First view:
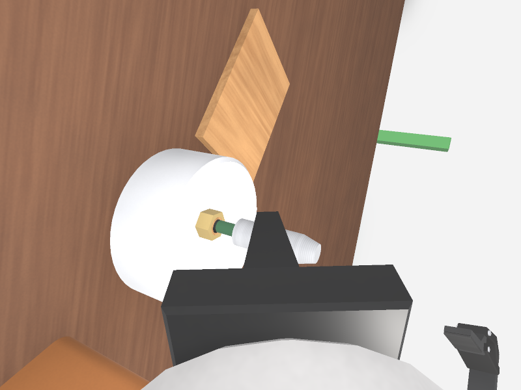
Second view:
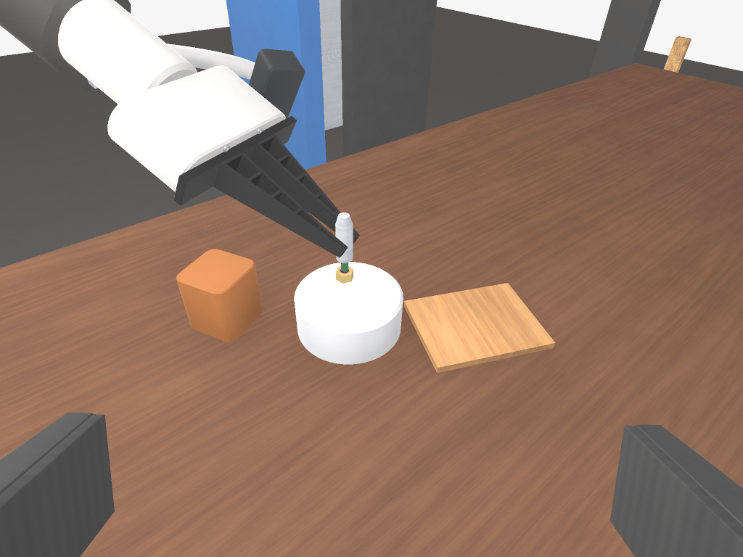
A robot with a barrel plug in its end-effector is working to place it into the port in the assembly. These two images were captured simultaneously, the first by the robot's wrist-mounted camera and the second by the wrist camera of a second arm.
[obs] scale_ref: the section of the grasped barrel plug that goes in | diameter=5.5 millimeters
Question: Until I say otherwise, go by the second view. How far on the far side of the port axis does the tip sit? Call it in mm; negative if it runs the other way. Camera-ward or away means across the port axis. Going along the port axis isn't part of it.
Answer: 0
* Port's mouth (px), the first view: (217, 226)
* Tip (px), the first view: (217, 225)
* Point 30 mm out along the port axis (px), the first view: (279, 243)
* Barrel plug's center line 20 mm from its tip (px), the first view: (258, 237)
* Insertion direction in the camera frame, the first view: [-0.88, -0.19, 0.43]
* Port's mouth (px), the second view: (344, 270)
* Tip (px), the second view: (345, 270)
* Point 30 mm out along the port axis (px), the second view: (343, 235)
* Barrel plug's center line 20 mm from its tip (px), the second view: (344, 247)
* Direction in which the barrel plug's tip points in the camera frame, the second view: [-0.02, 0.78, 0.62]
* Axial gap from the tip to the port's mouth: 0 mm
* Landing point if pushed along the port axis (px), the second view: (345, 270)
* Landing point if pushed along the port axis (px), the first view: (217, 225)
